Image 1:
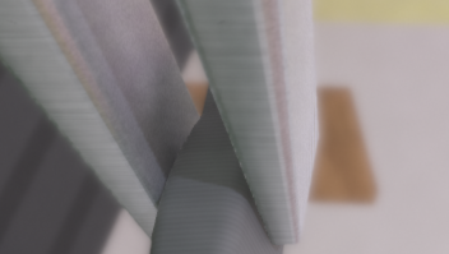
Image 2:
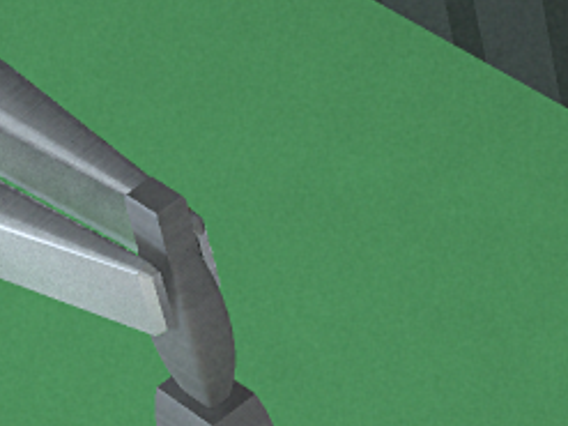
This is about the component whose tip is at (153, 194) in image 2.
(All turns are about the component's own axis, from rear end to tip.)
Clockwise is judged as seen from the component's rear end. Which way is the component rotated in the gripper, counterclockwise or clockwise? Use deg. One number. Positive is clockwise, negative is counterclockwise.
-4
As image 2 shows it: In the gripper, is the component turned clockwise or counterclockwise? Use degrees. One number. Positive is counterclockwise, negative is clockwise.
-4
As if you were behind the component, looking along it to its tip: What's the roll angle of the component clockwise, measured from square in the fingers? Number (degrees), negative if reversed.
-4
